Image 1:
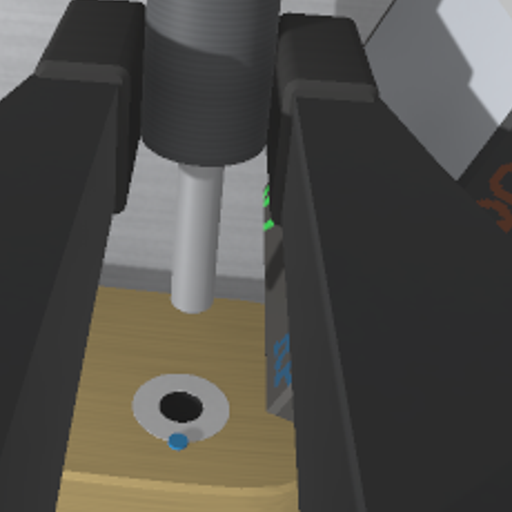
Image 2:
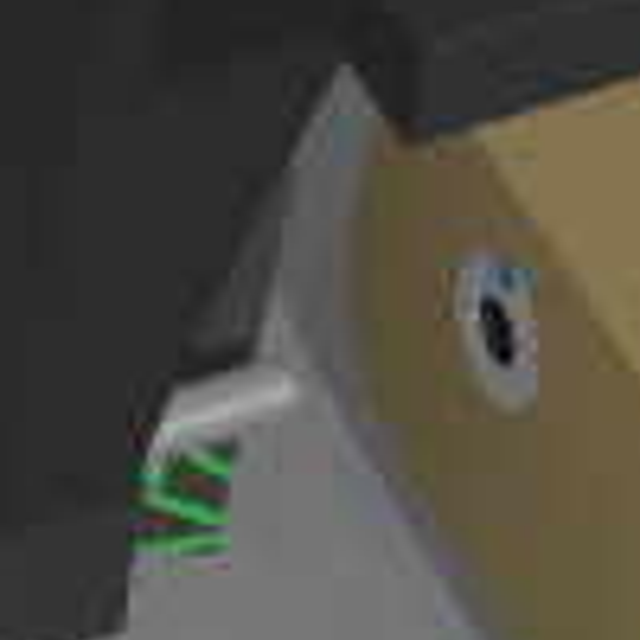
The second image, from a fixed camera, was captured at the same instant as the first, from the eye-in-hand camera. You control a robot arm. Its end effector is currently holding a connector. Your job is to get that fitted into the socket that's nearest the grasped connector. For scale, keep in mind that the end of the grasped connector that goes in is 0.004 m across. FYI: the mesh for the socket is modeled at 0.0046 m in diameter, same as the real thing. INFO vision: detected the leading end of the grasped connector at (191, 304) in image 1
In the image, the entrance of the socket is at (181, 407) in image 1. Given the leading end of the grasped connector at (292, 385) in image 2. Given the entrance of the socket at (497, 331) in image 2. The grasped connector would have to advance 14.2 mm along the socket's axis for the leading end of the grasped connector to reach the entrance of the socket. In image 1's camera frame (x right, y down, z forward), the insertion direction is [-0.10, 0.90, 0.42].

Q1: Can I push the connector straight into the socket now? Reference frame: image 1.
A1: Not yet. Tilt the connector's back end 2.1 deg toward the viewer, pivoting on its tip. Then push it straight in.
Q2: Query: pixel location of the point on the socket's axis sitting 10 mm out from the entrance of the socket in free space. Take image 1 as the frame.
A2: (187, 336)
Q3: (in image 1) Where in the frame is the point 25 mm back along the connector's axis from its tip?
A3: (209, 60)
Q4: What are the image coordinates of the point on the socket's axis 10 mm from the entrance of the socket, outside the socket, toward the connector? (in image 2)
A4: (353, 371)
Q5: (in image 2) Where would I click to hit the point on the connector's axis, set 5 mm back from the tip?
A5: (220, 408)
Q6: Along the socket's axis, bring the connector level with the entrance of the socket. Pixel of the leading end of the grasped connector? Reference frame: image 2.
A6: (496, 328)
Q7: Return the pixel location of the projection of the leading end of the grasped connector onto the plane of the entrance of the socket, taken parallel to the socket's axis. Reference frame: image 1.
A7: (182, 407)
